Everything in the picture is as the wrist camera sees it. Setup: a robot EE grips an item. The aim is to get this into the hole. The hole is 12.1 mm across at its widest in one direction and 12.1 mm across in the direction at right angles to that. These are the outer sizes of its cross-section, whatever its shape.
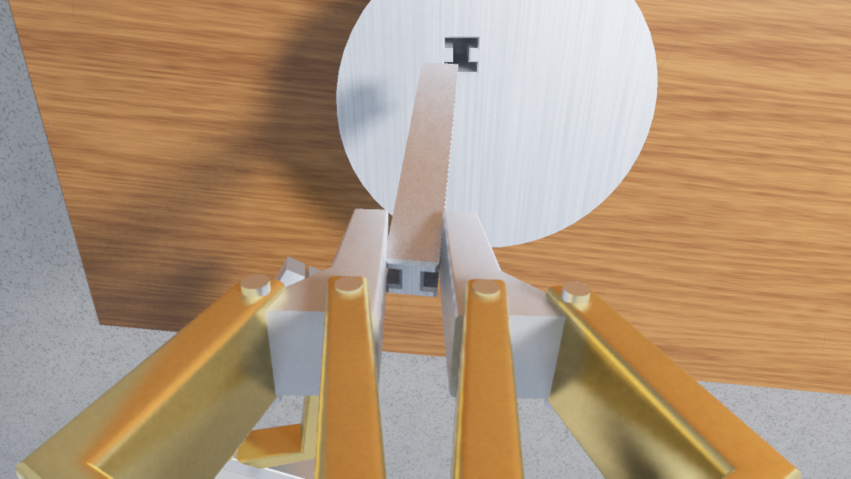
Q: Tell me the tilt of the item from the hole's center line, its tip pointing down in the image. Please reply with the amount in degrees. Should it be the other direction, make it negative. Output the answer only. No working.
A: -14
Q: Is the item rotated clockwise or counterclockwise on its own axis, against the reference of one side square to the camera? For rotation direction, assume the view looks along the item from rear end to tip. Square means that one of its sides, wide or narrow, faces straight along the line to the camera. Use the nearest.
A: Counterclockwise
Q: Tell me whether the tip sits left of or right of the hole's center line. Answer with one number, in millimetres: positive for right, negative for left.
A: -8
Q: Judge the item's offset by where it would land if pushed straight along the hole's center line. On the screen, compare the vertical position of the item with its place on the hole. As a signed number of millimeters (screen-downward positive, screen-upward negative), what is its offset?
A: +2 mm
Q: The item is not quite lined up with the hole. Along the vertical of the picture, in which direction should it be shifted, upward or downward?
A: Upward
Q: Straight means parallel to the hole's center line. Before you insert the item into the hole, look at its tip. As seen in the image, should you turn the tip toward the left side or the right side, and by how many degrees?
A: The left side, 4 degrees
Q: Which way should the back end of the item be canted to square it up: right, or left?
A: It should be canted right.
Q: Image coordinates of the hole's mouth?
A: [460, 55]
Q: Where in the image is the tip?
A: [439, 78]
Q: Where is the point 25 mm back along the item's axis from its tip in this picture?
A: [433, 121]
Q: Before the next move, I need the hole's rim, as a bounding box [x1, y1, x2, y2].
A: [444, 37, 478, 72]
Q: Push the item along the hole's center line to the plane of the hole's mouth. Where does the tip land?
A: [439, 61]
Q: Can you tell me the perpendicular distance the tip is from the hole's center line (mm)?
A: 8
